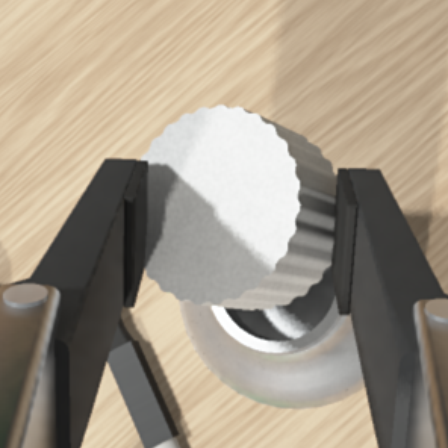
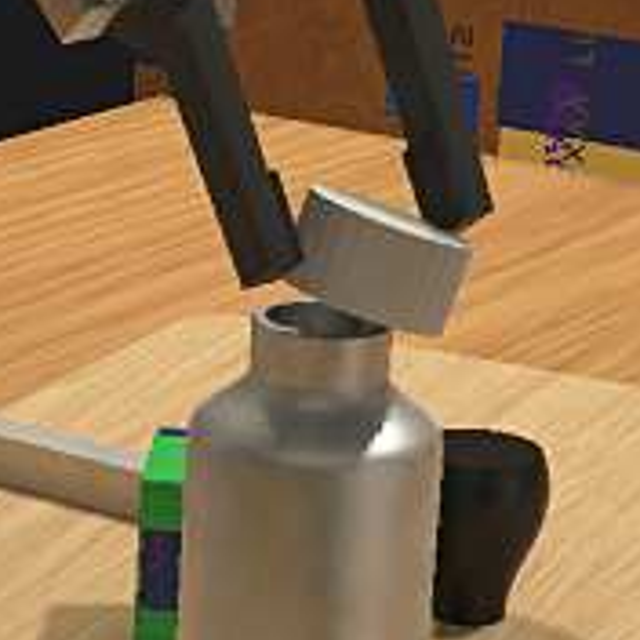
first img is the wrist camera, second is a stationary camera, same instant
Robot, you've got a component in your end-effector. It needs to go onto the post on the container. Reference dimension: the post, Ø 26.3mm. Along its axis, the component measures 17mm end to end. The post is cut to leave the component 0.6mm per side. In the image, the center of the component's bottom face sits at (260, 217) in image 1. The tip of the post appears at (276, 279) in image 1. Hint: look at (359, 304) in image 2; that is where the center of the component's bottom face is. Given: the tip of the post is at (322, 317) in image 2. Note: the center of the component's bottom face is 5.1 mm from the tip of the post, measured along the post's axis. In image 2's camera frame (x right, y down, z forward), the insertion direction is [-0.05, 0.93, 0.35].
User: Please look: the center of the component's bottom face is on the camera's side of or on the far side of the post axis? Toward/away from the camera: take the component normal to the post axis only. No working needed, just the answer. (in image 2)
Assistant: Camera's side
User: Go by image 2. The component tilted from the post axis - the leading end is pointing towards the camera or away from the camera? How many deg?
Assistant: 7 degrees towards
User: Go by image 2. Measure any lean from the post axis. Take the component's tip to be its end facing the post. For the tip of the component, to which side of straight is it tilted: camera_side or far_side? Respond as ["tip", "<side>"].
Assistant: ["tip", "camera_side"]
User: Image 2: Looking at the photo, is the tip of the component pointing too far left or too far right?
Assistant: It's pointing too far left.
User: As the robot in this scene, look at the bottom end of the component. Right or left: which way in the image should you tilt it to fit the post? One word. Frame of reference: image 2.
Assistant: right
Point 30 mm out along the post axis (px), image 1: (244, 269)
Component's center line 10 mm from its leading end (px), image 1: (232, 209)
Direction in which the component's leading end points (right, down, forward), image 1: [0.46, 0.21, 0.86]
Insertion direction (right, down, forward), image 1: [0.17, 0.20, 0.97]
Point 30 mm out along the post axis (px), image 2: (332, 158)
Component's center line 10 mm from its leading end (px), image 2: (378, 253)
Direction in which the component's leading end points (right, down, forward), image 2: [-0.35, 0.91, 0.23]
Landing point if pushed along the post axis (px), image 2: (357, 331)
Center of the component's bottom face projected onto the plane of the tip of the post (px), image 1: (265, 220)
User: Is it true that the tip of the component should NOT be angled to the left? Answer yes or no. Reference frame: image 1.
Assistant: no
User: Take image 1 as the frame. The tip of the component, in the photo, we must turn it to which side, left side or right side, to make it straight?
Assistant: left
